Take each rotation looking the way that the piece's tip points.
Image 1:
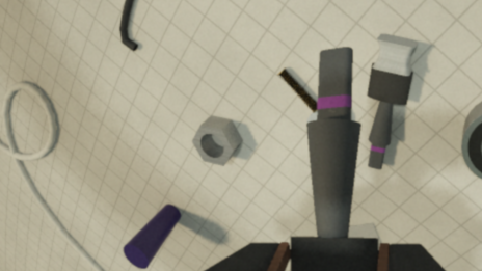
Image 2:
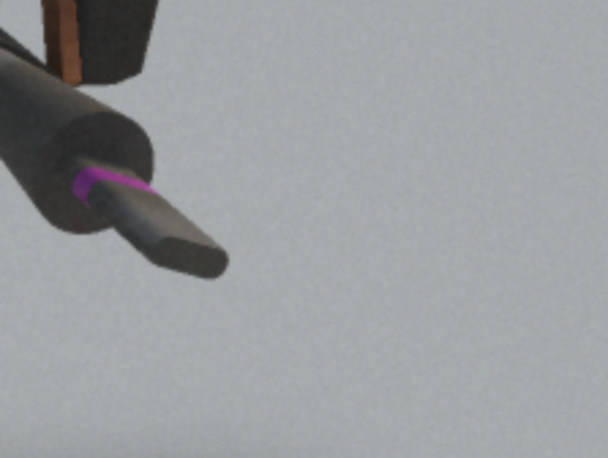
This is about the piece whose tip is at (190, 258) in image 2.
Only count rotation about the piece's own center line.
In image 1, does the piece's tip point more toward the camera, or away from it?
away
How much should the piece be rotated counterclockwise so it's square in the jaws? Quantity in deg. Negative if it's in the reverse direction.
-18
